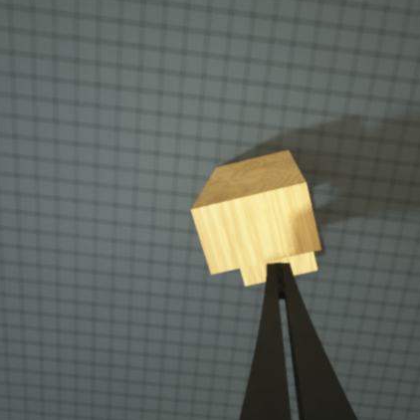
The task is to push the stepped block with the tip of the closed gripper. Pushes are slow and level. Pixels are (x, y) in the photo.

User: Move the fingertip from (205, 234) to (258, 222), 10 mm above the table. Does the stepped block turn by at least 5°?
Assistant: Yes.

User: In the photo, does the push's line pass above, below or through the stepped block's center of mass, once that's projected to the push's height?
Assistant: Below it

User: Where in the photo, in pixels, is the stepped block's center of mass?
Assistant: (261, 211)

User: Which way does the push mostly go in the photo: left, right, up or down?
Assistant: right
